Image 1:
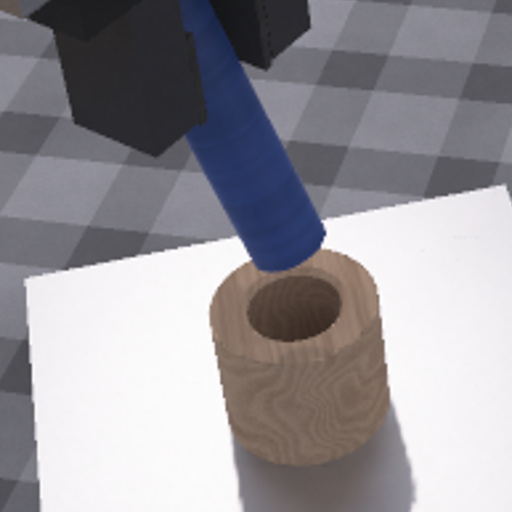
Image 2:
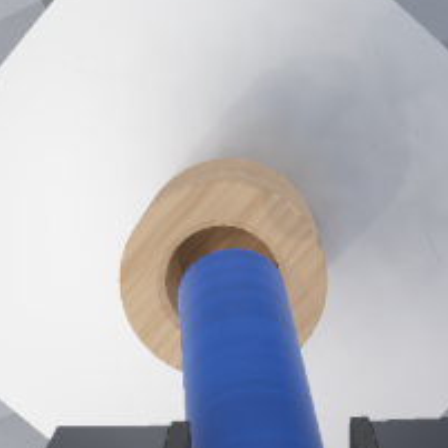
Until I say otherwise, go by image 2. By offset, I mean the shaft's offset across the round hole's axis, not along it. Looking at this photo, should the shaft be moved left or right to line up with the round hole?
It should be moved left.
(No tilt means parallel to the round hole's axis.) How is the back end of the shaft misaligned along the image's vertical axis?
Tilted down
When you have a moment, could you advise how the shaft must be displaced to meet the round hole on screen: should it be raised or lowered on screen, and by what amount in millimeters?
Lowered, 3.4 mm
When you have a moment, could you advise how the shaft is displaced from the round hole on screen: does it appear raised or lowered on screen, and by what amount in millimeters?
Raised, 3.4 mm
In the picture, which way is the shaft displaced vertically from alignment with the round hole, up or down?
Up
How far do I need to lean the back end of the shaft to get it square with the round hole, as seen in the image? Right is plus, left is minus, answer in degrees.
-6°
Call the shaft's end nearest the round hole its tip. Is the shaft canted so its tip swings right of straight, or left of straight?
Left
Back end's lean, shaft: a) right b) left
a
